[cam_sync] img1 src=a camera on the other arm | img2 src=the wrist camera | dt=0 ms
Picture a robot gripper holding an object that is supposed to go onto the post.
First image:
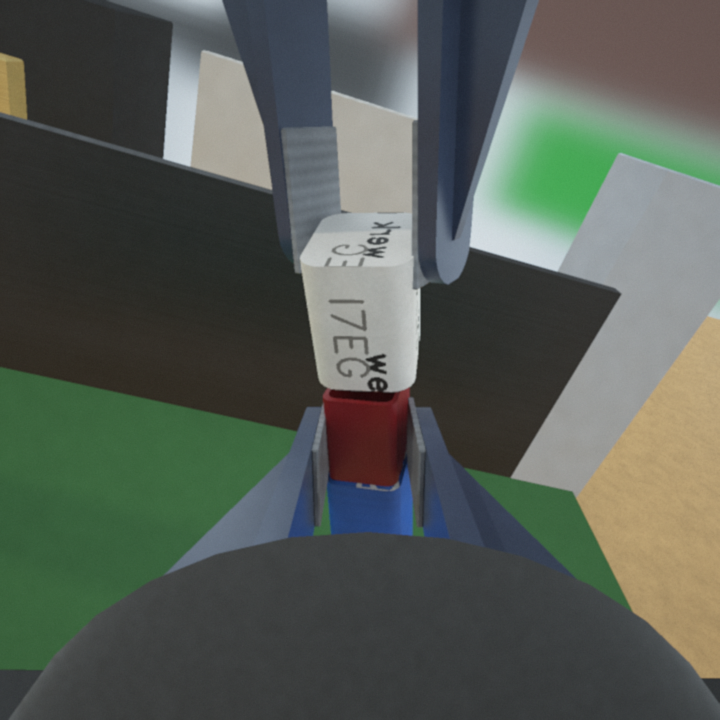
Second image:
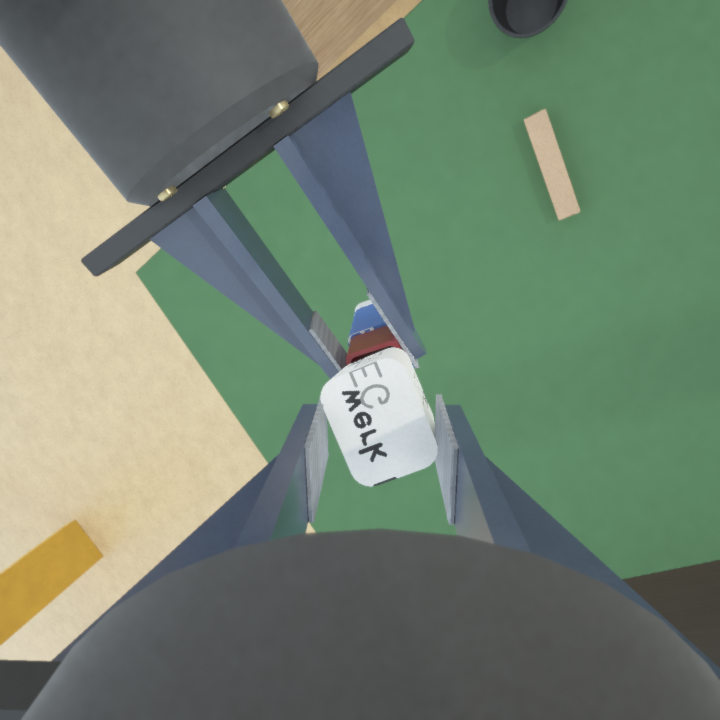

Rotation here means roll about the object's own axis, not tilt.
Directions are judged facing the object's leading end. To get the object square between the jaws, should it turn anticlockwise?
Yes
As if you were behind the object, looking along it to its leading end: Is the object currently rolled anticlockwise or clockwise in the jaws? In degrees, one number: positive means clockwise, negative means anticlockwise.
-23
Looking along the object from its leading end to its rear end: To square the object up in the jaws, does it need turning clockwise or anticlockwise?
Anticlockwise
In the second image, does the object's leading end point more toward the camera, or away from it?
Away
